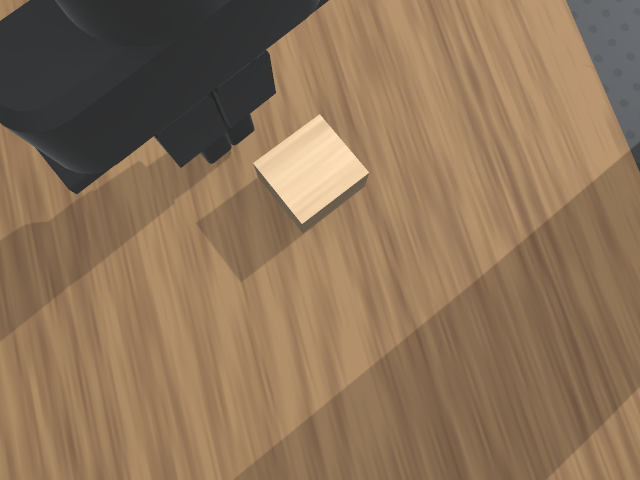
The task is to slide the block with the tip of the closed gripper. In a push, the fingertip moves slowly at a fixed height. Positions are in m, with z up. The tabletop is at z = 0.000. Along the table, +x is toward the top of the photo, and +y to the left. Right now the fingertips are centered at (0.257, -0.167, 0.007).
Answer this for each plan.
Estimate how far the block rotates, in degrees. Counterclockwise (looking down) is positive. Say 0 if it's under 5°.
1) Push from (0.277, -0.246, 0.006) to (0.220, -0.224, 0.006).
-42
